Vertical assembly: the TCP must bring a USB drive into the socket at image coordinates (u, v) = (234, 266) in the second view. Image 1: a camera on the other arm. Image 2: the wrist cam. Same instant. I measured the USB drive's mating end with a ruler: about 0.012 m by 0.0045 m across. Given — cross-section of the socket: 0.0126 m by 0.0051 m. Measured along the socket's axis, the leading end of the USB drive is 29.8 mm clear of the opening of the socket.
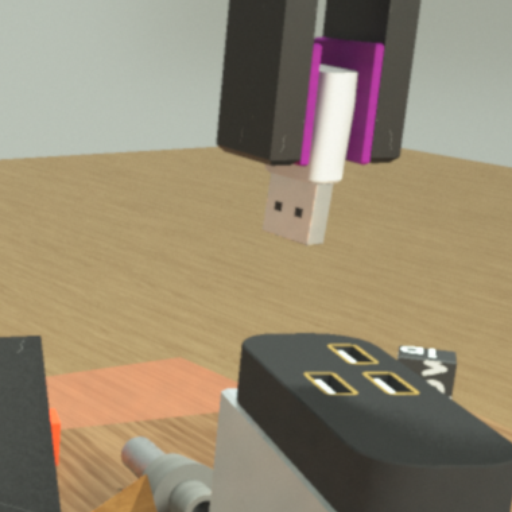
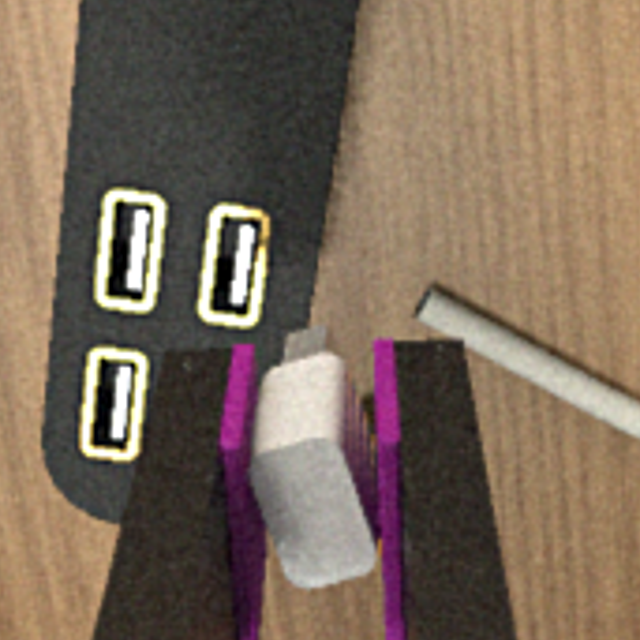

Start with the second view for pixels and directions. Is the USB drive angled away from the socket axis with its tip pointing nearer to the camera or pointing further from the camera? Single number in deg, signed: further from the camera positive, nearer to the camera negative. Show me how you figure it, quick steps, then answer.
If it were straight, the USB drive would be seen about 23° from end-on
It's seen about 20° from end-on
Its rear end leans 23 - 20 = 3° nearer to the camera, so its tip points further from the camera
Final answer: 3

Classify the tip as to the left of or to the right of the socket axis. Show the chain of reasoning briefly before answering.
Tip at (325, 381), socket at (234, 266)
Gap along the axis ≈ 29.8 mm
Pushed straight in, it lands at (327, 281)
Its miss has a component of 94.1 px to the right
Scale that way ≈ 8.5 px/mm
Offset = 94.1 / 8.5 = 11.1 mm
Final answer: Right

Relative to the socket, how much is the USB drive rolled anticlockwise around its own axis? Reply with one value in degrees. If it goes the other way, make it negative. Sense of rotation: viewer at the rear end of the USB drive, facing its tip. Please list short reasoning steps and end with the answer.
Across its tip, its midline runs from (304, 387) to (346, 375)
Matched to the socket, that would run from (303, 378) to (347, 385)
So it's rolled about 27° anticlockwise
Final answer: 27

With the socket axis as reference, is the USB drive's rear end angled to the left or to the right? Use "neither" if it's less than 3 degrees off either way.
neither

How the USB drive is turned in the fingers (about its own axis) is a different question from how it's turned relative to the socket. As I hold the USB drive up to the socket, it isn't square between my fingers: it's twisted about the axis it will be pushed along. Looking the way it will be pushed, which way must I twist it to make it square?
Clockwise

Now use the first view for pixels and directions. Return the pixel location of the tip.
(292, 237)

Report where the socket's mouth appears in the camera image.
(330, 383)

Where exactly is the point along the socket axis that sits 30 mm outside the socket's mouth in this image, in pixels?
(348, 236)

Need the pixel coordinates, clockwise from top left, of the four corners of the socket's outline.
(306, 373), (330, 373), (354, 393), (329, 393)

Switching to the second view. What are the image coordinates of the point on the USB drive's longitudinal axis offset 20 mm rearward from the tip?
(318, 458)

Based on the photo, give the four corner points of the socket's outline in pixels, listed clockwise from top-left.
(220, 212), (263, 218), (249, 318), (207, 312)

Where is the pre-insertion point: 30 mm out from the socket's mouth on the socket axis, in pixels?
(217, 365)

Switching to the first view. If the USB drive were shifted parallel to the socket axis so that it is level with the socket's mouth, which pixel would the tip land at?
(275, 383)

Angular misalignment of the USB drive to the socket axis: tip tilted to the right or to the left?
Left

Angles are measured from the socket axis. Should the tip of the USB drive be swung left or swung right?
It should be swung right.
